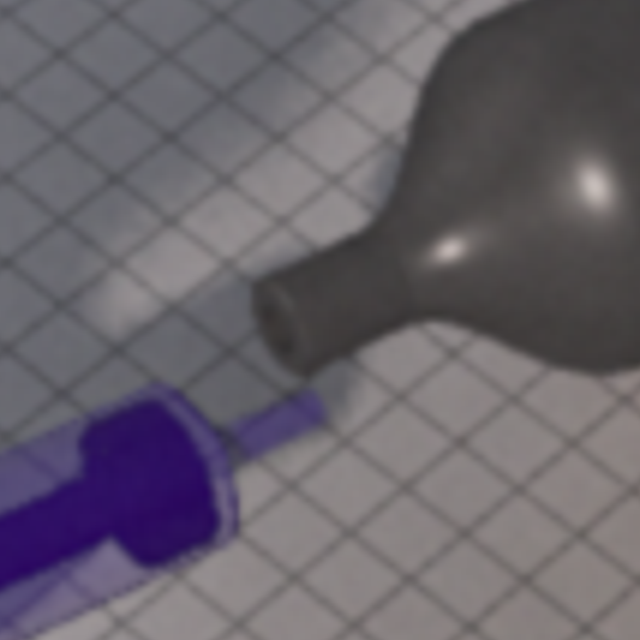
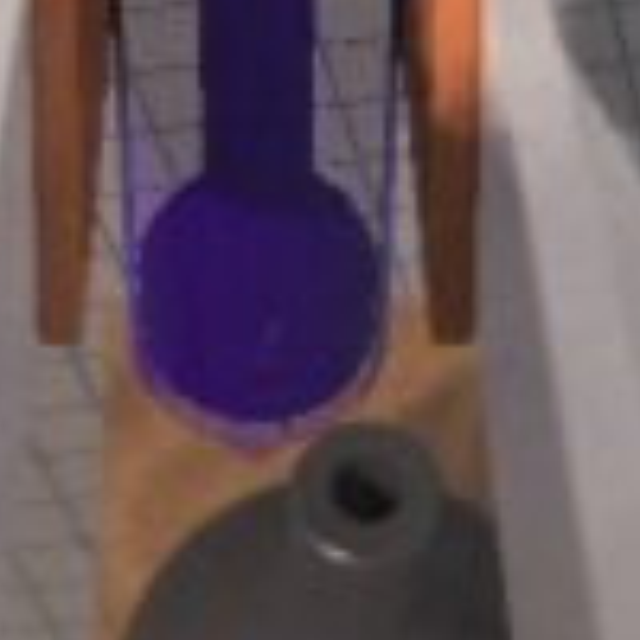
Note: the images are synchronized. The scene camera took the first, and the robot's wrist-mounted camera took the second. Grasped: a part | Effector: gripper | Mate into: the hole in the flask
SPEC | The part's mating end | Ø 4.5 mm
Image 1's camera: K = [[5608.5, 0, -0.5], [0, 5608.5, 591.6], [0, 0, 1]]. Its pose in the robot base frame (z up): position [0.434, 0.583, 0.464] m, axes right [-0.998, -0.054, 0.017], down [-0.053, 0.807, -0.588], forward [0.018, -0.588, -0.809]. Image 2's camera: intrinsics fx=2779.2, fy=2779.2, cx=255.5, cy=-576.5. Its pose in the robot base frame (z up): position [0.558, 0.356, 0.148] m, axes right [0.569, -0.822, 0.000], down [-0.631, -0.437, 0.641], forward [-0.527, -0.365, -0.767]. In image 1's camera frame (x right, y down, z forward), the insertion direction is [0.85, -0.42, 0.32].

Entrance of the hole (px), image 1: [277, 329]
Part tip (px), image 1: [315, 406]
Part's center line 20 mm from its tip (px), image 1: [137, 489]
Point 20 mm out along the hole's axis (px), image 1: [98, 415]
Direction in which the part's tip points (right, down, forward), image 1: [0.85, -0.40, 0.35]
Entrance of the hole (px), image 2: [366, 488]
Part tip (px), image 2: [259, 435]
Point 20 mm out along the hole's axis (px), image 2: [373, 321]
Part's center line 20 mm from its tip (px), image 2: [258, 277]
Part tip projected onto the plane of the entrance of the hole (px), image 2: [259, 436]
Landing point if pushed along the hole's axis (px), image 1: [317, 405]
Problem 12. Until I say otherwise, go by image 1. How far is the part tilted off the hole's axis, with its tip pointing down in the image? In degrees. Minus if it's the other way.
1.0
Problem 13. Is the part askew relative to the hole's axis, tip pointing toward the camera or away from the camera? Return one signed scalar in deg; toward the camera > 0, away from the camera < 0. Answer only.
-1.9
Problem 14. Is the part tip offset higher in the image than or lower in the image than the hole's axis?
Lower
